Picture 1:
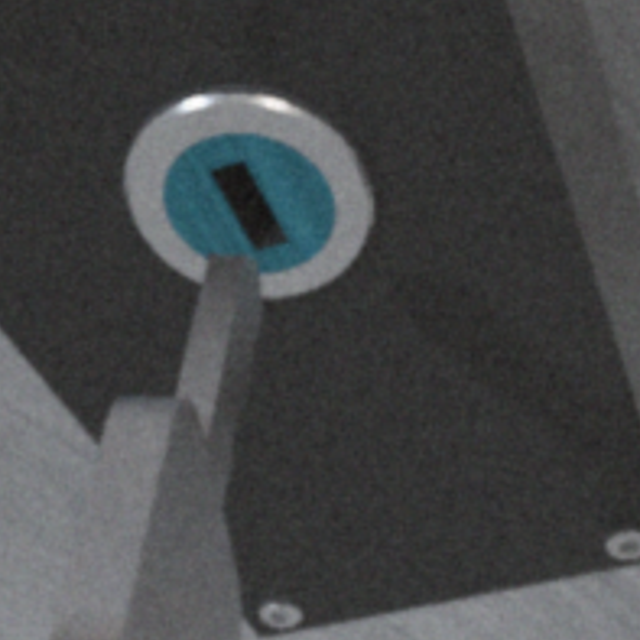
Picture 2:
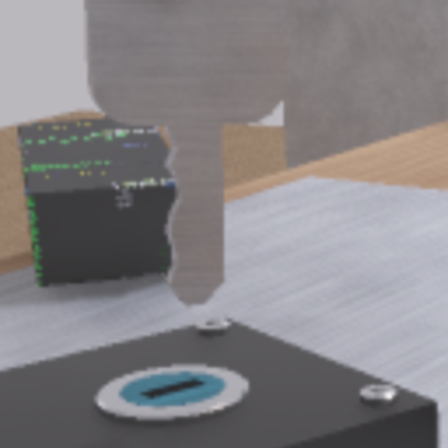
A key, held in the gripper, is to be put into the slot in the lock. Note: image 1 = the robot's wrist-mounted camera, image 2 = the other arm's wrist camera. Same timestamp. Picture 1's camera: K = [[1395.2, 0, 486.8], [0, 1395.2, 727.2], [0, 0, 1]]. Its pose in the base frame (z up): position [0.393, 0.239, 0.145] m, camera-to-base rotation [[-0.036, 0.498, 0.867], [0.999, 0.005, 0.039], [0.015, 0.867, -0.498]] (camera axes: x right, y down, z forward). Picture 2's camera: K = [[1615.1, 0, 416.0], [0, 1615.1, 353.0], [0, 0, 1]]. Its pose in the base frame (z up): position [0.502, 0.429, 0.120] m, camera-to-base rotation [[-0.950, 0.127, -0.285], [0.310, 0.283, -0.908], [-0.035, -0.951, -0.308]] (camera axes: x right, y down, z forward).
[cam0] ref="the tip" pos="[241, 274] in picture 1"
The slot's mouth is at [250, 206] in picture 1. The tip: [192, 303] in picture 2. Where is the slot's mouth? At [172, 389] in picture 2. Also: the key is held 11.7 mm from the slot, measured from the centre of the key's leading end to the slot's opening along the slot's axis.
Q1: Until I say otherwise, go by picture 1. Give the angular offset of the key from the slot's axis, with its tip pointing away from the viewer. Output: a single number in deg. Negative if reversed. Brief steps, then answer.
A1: If it were straight, the key would be seen about 43° from end-on
It's seen about 40° from end-on
Its rear end leans 43 - 40 = 3° toward the viewer, so its tip points away from the viewer
Answer: 3
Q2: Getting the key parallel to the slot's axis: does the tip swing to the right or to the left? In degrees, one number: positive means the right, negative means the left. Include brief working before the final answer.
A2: Tip at [241, 274]
30 mm back along its center line: [177, 577]
If it were straight, that would be at [208, 598]
The difference has a component of 32.6 px to the left
At about 15.84 px/mm, that's 32.6 / 15.84 = 2.1 mm
Its rear end leans asin(2.1 / 30) = 4° that way, so its tip points to the right
Answer: -4
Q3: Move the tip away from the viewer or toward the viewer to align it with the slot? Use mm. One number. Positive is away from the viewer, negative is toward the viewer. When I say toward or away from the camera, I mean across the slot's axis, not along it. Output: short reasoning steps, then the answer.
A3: Picture 1: tip at [241, 274], slot at [250, 206]
Picture 2: tip at [192, 303], slot at [172, 389]
Let g be the gap along the axis, d the offset away from picture 1's camera, and s the offset to the right in picture 1
s ≈ -0.1 mm
In picture 1 it looks 4.9 mm out along the axis: 0.65 g + 0.76 d = 4.9
In picture 2 it looks 11.0 mm out along the axis: 0.95 g + 0.02 d - 0.32 s = 11.0
Solving: g = 11.6 mm, d = -3.5 mm
Answer: 3.5
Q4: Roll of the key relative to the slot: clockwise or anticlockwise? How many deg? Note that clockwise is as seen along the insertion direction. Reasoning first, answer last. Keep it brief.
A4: Across its tip, its midline runs from [223, 273] to [259, 274]
Matched to the slot, that would run from [225, 278] to [257, 270]
So it's rolled about 17° clockwise
Answer: 17° clockwise
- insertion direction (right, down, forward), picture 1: [-0.01, -0.87, 0.50]
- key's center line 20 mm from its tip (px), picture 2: [189, 151]
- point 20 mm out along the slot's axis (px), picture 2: [160, 243]
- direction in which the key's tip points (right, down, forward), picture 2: [-0.01, 0.97, 0.24]
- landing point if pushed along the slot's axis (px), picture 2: [199, 386]
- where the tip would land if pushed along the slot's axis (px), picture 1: [252, 171]
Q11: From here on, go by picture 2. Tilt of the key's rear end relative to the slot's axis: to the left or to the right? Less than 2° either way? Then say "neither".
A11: right
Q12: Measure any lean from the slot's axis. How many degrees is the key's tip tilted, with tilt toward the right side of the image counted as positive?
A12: -3°
